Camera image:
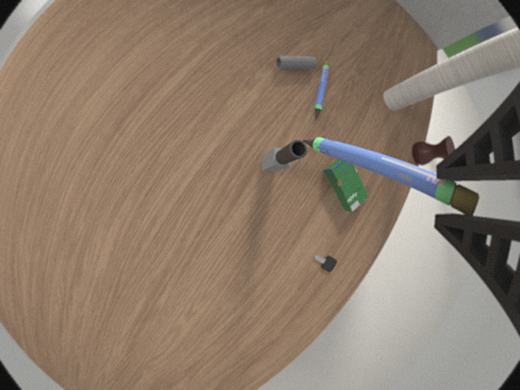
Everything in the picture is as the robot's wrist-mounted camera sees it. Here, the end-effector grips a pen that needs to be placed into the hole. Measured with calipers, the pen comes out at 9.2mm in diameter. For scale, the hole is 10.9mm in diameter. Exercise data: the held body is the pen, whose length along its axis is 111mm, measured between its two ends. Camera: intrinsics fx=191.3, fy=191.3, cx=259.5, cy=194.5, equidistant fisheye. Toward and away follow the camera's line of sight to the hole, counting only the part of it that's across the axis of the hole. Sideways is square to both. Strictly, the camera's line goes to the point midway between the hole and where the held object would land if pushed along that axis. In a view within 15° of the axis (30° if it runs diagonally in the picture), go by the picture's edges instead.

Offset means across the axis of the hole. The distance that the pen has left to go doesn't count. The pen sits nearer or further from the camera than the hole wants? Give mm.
Further, 2.2 mm.

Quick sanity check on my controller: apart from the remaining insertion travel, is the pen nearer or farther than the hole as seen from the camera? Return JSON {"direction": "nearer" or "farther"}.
{"direction": "farther"}

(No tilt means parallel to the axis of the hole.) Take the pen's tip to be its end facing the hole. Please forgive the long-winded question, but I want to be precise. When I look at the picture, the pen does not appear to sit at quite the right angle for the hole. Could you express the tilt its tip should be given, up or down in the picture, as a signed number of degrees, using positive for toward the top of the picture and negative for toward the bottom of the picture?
-25°

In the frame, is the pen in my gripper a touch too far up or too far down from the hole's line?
up

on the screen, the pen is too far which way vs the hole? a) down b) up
b

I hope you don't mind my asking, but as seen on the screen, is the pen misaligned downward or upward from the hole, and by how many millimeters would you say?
Upward, 3.7 mm

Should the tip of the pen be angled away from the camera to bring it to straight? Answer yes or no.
yes

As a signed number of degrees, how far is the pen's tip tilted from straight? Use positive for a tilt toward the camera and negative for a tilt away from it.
+2°
